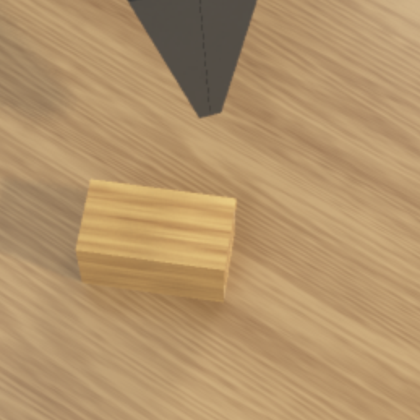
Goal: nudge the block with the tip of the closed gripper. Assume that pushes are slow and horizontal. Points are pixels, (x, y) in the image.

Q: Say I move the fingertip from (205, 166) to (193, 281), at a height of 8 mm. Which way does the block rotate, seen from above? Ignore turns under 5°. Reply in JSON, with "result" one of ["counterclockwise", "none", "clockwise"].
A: {"result": "clockwise"}

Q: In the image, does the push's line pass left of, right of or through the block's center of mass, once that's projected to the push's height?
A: Right of it

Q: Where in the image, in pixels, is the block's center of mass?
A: (157, 241)

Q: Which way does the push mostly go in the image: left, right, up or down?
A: down
